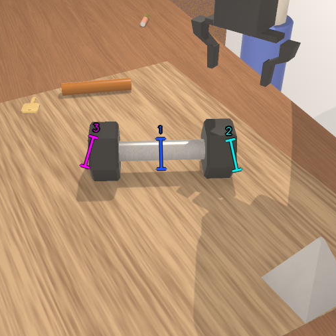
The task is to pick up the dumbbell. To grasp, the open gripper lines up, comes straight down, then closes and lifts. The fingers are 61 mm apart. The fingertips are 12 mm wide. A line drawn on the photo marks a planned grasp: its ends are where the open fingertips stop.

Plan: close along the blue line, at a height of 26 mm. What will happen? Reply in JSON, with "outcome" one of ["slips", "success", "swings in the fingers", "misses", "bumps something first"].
{"outcome": "success"}
